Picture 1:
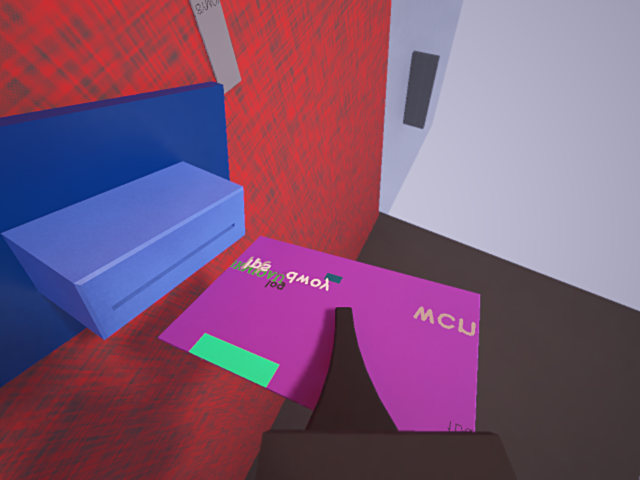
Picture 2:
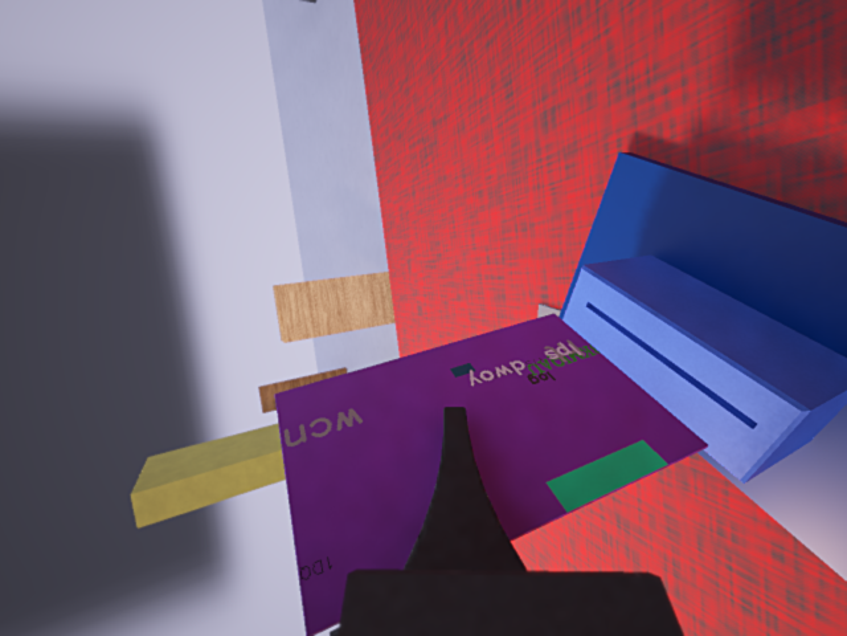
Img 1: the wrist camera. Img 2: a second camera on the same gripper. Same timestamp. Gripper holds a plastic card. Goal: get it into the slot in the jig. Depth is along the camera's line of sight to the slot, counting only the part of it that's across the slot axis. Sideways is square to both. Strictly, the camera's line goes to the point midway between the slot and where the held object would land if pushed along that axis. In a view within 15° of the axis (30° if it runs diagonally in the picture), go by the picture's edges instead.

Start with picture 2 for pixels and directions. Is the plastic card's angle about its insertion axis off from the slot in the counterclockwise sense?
Yes.
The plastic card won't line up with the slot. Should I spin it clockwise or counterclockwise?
Spin it 2.2° clockwise.
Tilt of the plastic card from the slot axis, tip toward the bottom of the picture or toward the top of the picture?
up
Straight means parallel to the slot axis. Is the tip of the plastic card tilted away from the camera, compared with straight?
No
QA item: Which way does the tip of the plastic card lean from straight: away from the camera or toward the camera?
The tip leans 9.4° toward the camera.
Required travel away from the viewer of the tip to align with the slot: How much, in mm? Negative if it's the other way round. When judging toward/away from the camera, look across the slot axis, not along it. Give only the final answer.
0.0
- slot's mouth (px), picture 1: (184, 259)
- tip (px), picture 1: (218, 278)
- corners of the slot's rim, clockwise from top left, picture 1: (112, 306), (233, 223), (234, 227), (114, 310)
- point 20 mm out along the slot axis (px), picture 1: (225, 282)
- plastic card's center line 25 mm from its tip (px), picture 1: (278, 298)
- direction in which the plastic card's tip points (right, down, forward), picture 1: [-0.91, -0.22, 0.34]
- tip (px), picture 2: (617, 367)
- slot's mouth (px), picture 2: (656, 354)
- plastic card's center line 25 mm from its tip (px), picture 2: (538, 395)
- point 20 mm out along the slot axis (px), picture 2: (608, 370)
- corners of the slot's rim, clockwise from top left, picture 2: (588, 301), (756, 422), (751, 428), (586, 306)
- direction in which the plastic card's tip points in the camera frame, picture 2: [0.92, -0.23, 0.31]
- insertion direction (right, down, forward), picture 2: [0.88, -0.15, 0.44]
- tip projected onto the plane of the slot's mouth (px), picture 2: (656, 354)
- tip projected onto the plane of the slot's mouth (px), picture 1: (184, 259)
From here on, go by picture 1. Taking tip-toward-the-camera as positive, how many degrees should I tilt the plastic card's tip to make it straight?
5.0 degrees
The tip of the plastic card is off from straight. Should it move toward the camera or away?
toward
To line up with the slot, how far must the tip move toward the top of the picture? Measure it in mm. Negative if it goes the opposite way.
0.0
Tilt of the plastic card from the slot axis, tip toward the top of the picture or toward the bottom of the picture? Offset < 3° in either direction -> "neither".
down
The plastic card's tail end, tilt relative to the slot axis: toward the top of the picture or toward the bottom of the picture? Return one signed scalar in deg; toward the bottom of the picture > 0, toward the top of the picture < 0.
-8.1
